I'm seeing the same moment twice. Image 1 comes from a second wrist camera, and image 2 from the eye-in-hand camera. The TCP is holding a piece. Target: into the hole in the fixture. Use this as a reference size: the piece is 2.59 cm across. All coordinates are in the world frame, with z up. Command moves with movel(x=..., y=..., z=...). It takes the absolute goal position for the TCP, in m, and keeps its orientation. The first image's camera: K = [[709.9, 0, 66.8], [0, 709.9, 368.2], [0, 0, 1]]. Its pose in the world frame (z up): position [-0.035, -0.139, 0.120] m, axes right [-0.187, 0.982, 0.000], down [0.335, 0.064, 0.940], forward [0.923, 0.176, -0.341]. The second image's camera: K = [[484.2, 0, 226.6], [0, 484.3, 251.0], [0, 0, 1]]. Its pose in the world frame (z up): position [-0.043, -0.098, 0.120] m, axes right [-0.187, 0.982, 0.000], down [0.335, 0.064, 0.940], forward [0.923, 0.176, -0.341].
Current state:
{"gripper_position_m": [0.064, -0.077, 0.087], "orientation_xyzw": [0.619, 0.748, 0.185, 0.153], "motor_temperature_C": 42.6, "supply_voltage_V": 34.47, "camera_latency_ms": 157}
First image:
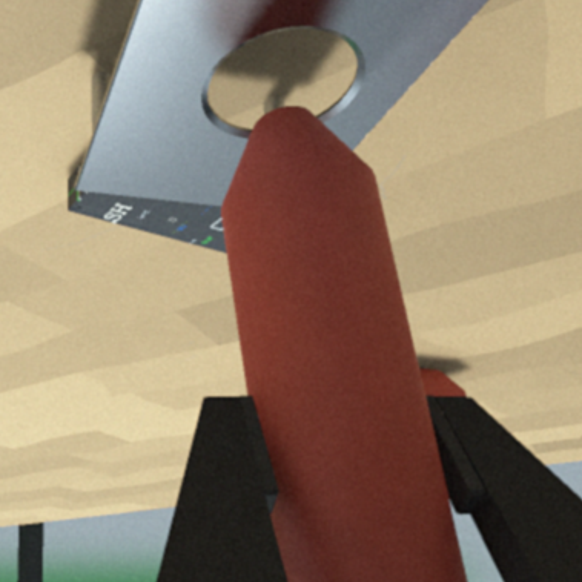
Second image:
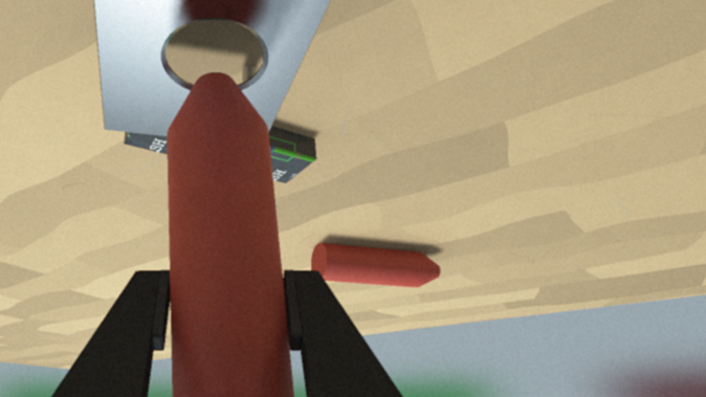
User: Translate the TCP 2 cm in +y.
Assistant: movel(x=0.064, y=-0.057, z=0.087)

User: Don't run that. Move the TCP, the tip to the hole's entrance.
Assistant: movel(x=0.062, y=-0.077, z=0.080)

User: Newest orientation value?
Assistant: [0.619, 0.748, 0.185, 0.153]
